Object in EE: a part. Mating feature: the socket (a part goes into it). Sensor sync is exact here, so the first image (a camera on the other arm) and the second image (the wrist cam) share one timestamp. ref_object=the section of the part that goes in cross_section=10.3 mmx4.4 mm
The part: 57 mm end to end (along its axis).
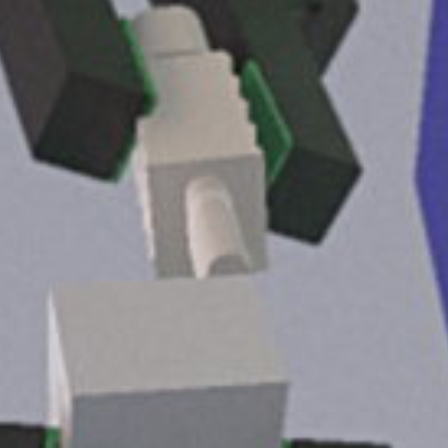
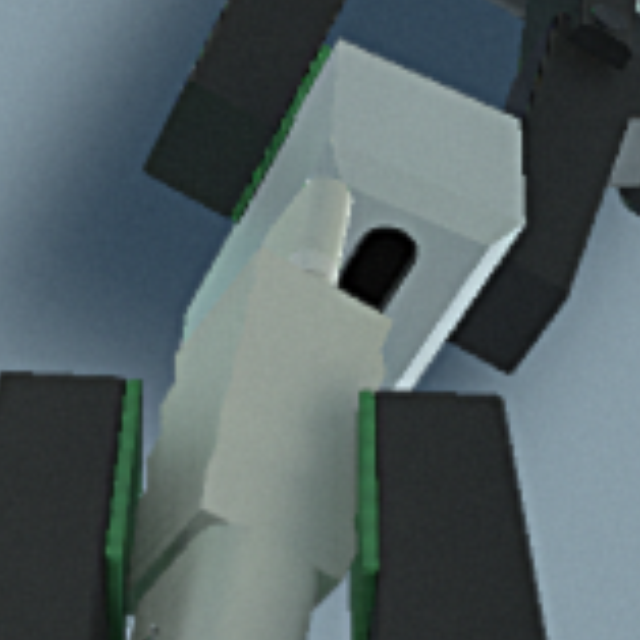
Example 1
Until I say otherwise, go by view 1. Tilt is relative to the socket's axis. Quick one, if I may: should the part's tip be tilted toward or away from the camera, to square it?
Away
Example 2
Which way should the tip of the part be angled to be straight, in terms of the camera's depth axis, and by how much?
Away from the camera, 4°
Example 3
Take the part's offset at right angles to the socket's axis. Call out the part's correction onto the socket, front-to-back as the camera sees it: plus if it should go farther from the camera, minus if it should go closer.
+1.9 mm
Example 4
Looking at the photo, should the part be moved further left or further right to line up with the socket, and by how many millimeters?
Further left, 9.0 mm
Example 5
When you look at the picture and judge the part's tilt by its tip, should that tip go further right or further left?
The tip should go further right.
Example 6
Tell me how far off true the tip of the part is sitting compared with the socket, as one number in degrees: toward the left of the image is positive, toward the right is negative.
2°
